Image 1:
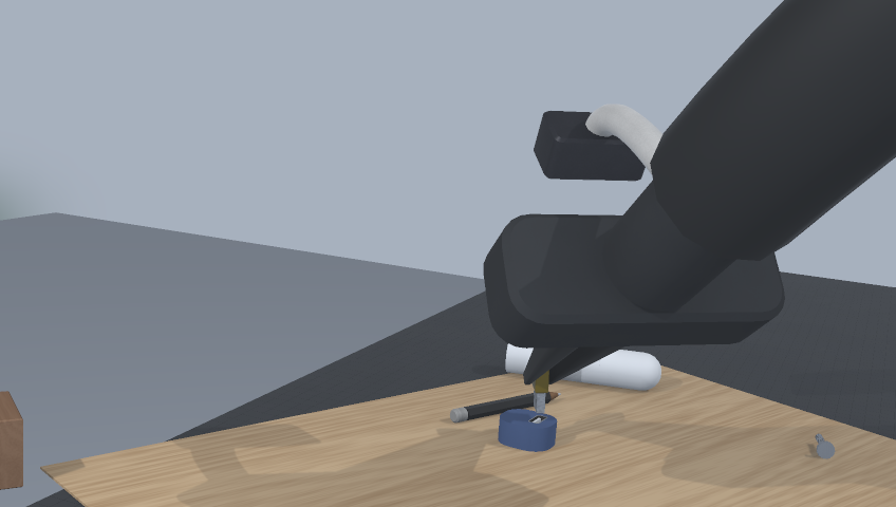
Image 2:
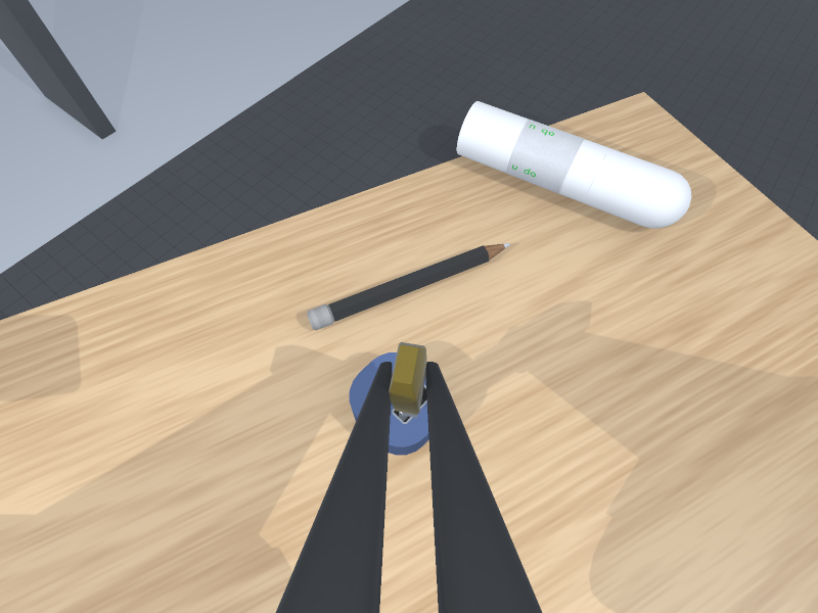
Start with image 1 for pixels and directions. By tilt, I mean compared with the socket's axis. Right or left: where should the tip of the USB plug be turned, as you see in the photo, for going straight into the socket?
left
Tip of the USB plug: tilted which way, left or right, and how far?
3° to the right
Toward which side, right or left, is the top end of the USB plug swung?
left
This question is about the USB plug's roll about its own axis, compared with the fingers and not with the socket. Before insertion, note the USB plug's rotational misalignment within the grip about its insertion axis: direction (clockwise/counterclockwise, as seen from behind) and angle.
Clockwise, 11°
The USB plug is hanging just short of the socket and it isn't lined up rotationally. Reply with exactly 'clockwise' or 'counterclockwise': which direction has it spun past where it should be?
counterclockwise
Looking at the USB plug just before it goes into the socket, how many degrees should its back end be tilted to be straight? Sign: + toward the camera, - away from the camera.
-6°
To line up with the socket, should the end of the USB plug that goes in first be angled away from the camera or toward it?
toward
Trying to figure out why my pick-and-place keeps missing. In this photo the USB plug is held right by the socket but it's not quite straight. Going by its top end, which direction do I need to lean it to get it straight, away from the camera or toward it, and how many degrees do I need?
Away from the camera, 6°
